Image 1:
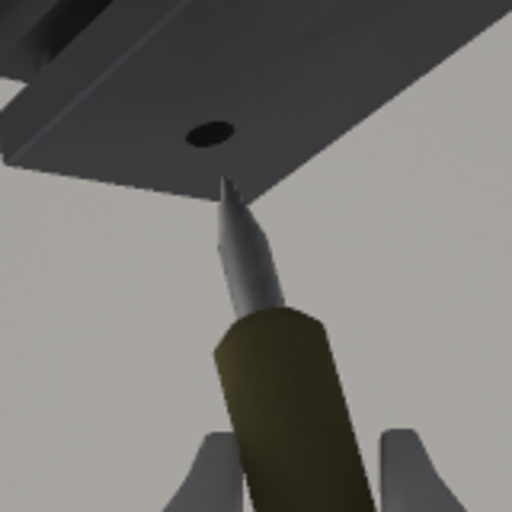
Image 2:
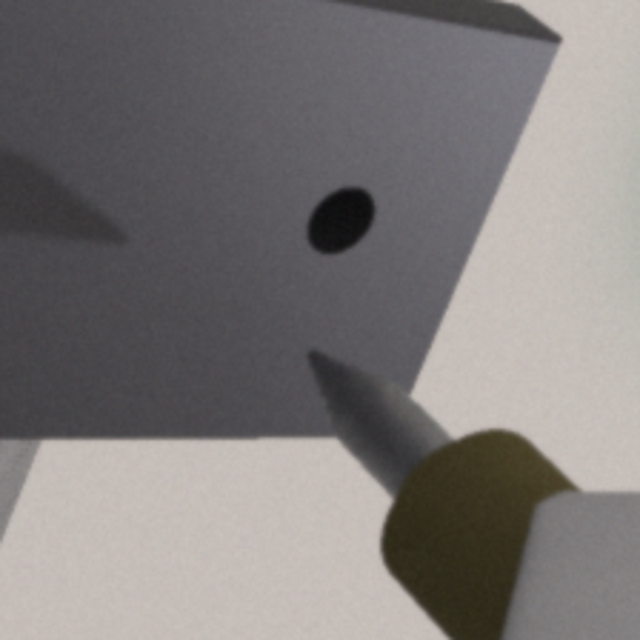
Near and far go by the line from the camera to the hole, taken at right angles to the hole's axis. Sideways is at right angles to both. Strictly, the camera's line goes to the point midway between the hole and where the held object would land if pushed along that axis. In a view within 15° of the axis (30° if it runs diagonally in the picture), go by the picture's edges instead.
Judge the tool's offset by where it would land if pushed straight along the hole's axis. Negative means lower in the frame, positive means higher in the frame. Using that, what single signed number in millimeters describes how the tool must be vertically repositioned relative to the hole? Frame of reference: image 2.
+8 mm
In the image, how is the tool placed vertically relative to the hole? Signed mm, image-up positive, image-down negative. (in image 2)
-8 mm
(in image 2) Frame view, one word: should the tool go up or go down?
up
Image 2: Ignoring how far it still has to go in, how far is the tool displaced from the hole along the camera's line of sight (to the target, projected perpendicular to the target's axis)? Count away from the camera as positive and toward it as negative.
-2 mm
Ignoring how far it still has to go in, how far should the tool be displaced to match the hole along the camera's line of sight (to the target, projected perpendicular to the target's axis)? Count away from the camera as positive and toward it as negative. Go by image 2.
+2 mm
